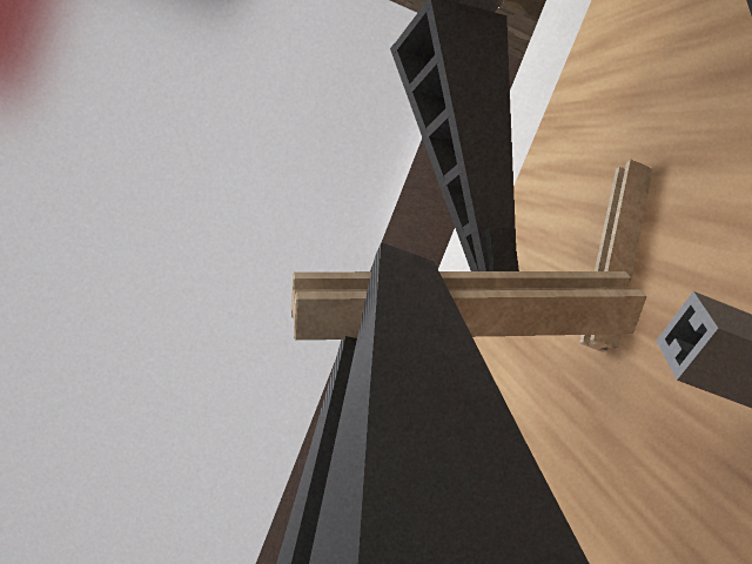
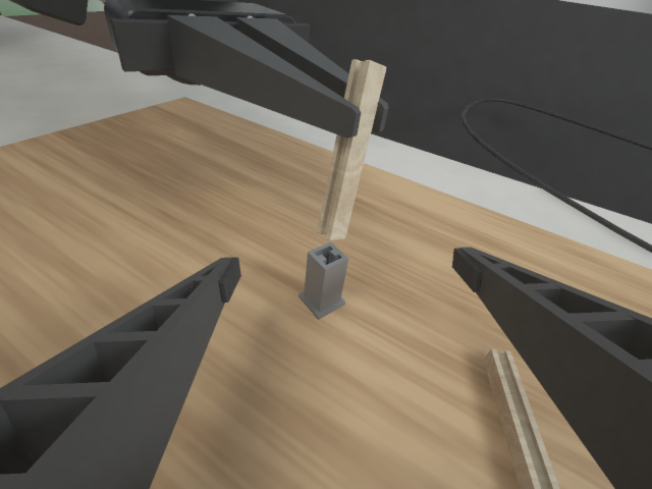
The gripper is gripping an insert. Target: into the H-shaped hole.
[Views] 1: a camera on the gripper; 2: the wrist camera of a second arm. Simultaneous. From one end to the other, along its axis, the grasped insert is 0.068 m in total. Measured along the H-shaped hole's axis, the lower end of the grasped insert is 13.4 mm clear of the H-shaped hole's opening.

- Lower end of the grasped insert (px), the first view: [630, 302]
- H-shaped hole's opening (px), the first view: [685, 334]
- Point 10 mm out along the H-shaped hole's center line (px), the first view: [643, 318]
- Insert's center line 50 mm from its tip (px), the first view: [390, 304]
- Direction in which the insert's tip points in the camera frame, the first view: [0.98, 0.00, 0.19]
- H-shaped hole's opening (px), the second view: [328, 255]
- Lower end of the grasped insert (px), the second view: [330, 236]
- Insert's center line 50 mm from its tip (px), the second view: [357, 115]
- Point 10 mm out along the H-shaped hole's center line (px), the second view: [330, 238]
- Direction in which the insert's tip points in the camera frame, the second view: [-0.20, 0.91, 0.35]
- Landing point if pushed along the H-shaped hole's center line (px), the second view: [327, 258]
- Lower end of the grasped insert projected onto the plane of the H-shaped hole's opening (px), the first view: [687, 324]
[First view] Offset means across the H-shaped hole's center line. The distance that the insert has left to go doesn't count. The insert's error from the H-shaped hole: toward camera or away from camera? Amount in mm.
Away from camera, 1 mm.
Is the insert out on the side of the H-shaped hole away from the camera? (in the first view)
Yes
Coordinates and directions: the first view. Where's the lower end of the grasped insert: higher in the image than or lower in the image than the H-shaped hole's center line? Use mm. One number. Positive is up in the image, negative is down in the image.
2
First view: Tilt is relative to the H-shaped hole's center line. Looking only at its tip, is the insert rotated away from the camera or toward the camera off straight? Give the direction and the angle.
Away from the camera, 4°
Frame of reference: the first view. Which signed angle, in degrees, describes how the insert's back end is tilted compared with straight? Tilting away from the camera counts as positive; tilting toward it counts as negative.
-4°
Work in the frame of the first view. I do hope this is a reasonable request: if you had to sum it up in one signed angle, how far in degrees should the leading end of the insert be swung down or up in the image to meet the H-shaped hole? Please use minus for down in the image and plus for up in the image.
-20°
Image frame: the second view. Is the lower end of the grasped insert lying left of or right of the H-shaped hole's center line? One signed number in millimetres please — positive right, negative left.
0
